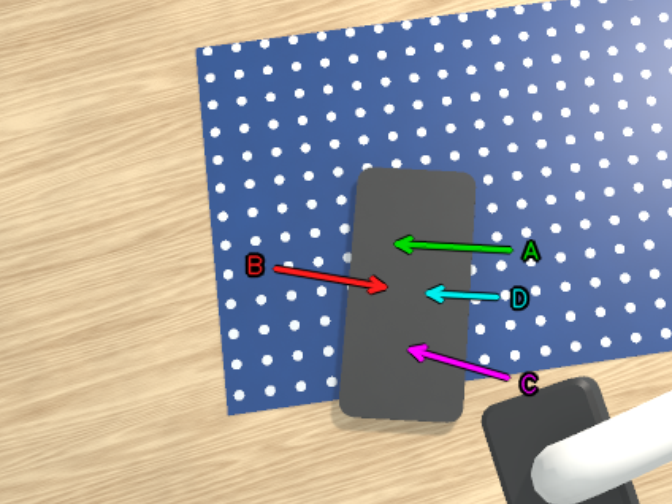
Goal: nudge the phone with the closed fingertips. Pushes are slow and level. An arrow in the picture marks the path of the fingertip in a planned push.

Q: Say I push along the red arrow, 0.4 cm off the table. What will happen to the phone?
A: It slides along with almost no turn.
